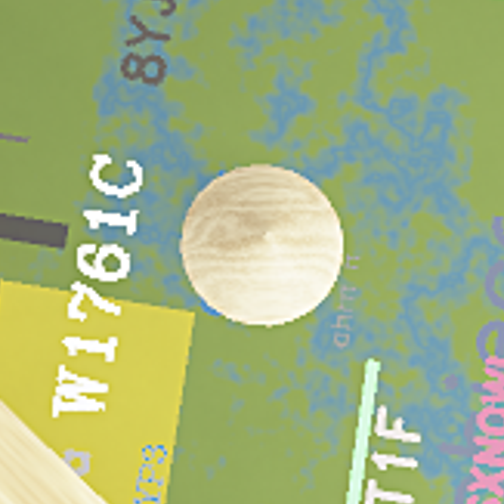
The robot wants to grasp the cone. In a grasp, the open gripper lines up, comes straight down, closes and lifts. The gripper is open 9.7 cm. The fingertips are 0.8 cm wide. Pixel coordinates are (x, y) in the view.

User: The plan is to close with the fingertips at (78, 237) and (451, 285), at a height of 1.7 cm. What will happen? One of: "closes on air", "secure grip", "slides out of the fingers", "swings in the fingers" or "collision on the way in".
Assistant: closes on air
